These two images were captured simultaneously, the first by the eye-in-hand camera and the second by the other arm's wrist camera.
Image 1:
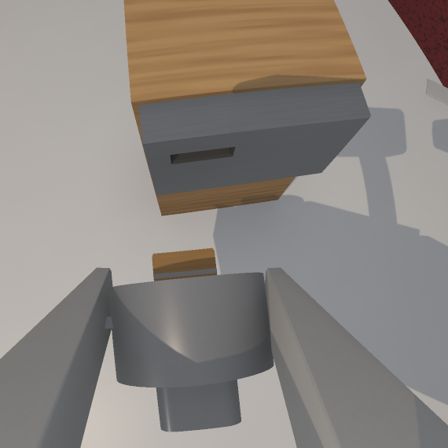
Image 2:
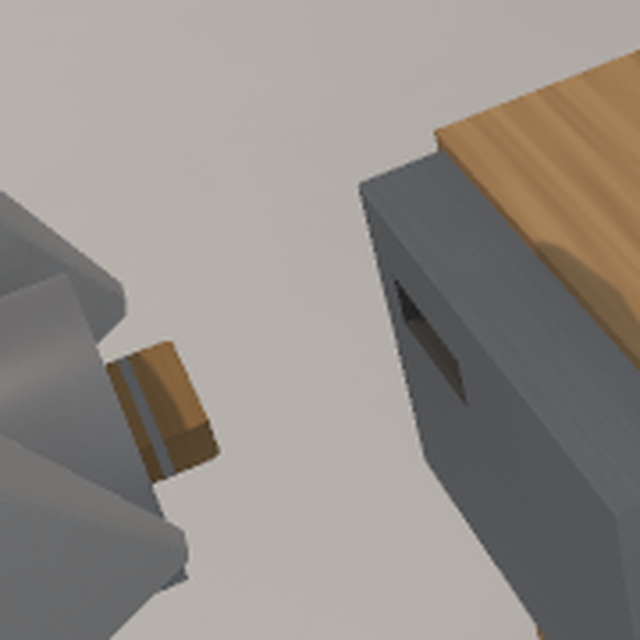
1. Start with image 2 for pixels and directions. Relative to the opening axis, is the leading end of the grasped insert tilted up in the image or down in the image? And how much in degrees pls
1.3° down
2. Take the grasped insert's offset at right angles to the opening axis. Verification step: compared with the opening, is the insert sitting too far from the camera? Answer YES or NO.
YES
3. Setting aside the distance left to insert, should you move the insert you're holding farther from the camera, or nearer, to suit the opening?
Nearer
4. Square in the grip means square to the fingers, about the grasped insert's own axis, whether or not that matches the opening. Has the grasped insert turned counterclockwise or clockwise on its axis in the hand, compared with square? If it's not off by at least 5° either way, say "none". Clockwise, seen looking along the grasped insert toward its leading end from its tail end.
none
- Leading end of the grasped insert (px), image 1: [183, 252]
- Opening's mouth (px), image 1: [202, 155]
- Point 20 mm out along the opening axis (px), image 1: [213, 222]
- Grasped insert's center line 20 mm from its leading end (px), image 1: [190, 324]
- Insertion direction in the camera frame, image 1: [-0.14, -0.93, 0.35]
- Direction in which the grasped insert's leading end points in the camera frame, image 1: [-0.10, -0.93, 0.35]
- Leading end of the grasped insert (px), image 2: [195, 395]
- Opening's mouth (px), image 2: [430, 341]
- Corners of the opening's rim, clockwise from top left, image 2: [397, 284], [456, 362], [464, 401], [406, 321]
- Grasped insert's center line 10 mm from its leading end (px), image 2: [114, 428]
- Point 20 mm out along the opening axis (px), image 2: [274, 409]
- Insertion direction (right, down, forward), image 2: [0.87, -0.37, 0.32]
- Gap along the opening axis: 26.9 mm
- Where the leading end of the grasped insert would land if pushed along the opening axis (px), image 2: [401, 308]
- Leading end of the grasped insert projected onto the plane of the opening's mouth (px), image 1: [170, 161]
